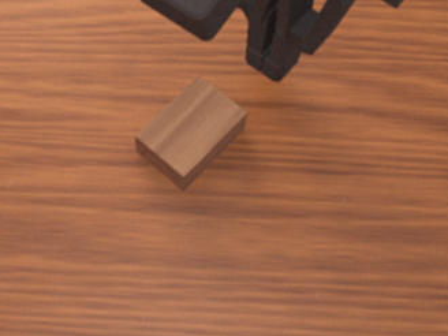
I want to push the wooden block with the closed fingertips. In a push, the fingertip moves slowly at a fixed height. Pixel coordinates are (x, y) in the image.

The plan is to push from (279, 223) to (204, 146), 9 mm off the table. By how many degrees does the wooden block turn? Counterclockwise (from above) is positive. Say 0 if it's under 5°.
0
